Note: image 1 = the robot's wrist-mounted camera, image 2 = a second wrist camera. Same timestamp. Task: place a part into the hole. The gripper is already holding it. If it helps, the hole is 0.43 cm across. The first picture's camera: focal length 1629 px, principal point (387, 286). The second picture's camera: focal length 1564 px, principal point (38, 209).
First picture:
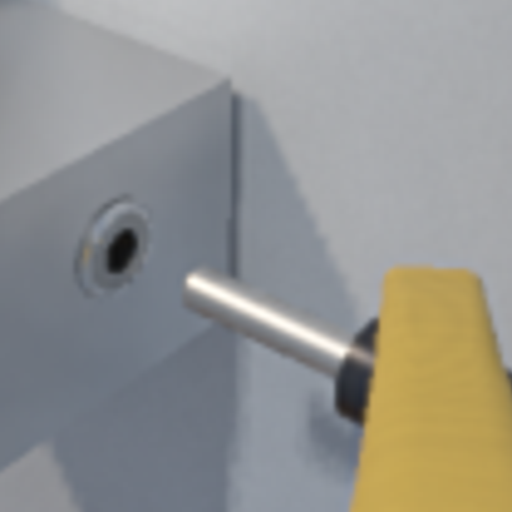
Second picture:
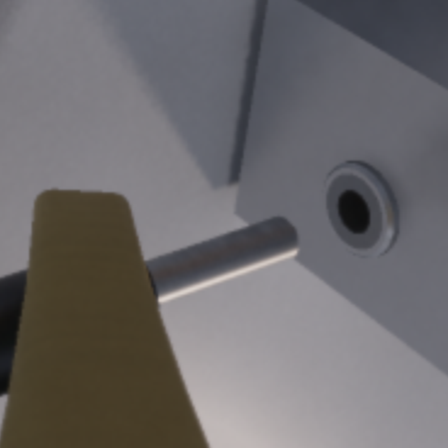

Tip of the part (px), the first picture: (192, 285)
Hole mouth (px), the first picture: (121, 251)
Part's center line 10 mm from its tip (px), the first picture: (286, 329)
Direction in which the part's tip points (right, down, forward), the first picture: [-0.83, -0.36, 0.43]
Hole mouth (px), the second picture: (354, 211)
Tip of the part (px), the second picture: (288, 235)
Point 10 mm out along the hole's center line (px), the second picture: (272, 241)
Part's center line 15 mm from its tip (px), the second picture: (155, 282)
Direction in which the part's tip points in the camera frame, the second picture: [0.83, -0.25, 0.50]
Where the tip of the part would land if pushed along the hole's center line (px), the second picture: (354, 211)
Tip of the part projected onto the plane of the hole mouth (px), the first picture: (121, 251)
